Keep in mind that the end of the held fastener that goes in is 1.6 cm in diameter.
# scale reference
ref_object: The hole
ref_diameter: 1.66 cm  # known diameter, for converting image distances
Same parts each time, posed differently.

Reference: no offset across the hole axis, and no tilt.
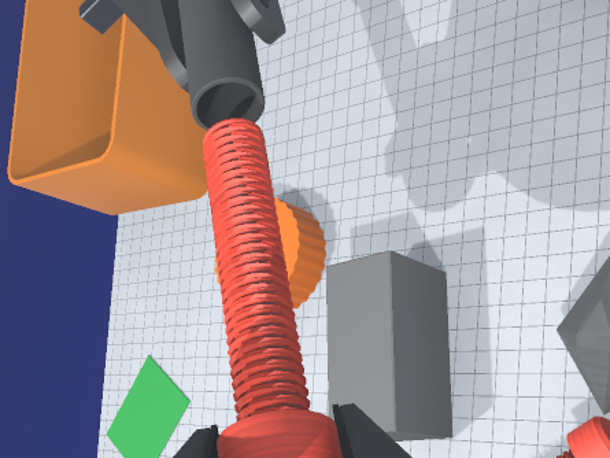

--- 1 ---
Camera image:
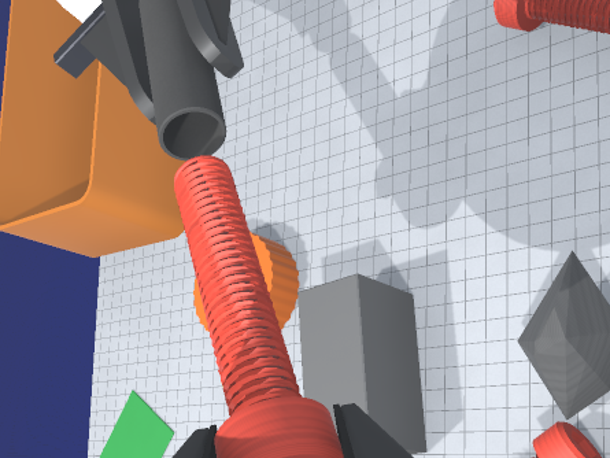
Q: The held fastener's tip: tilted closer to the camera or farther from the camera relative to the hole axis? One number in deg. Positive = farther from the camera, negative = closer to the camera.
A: 5
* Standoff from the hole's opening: 19 mm

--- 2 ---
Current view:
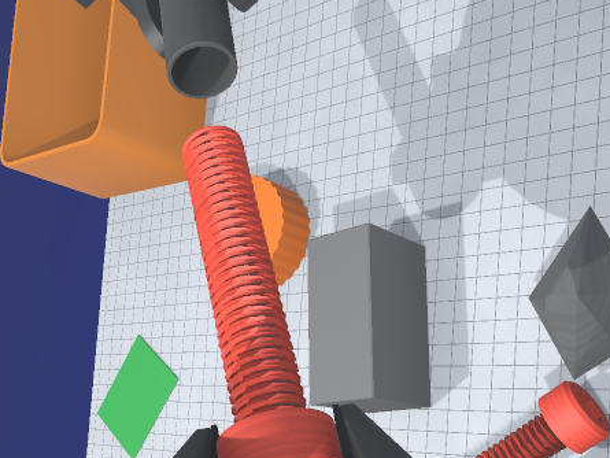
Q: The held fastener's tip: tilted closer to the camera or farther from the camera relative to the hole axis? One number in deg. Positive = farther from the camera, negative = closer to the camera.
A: 1
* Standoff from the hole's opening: 27 mm

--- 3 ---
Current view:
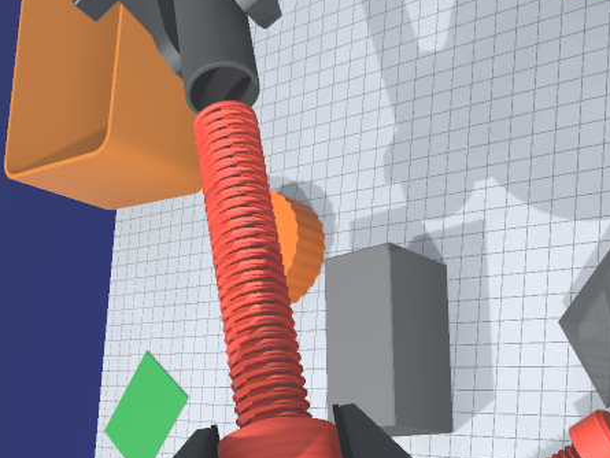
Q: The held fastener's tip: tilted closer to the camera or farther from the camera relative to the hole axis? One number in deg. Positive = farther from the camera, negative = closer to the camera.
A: -5
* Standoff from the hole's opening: 12 mm

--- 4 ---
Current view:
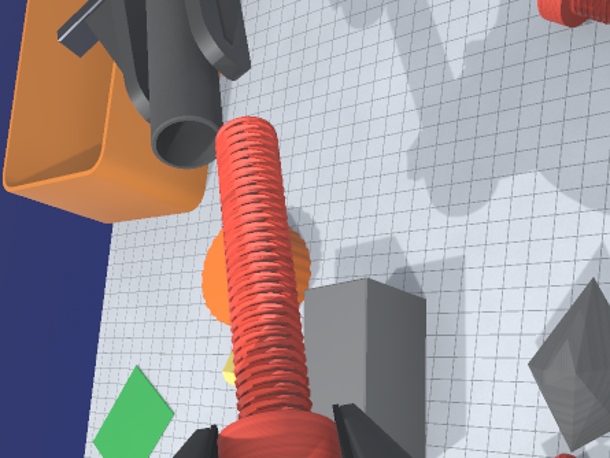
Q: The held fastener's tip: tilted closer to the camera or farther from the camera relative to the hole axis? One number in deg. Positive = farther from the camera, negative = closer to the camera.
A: 0
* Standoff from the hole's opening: 4 mm

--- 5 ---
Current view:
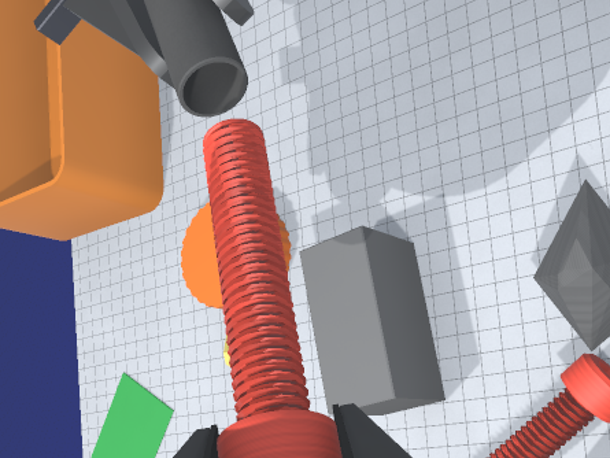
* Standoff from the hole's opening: 19 mm

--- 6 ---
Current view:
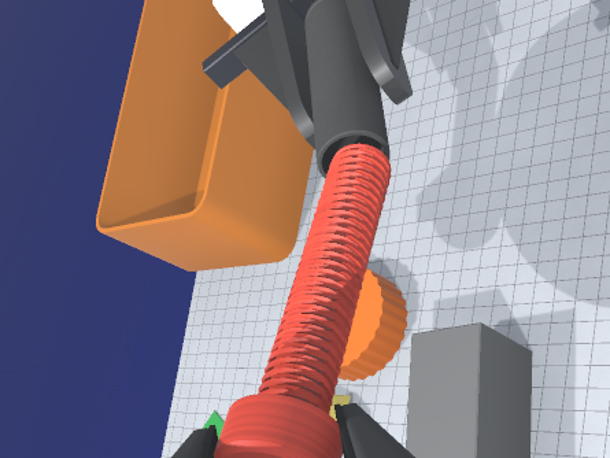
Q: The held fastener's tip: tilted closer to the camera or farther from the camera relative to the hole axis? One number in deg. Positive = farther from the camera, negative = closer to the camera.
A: 5
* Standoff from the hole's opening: 4 mm

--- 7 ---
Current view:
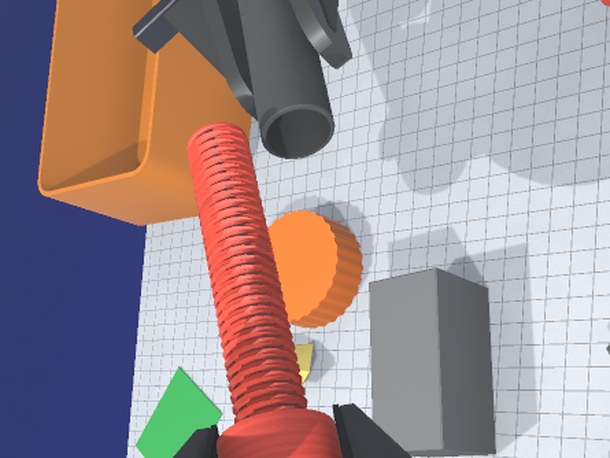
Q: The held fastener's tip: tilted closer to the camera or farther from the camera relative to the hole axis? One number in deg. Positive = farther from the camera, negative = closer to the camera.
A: 0
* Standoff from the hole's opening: 3 mm
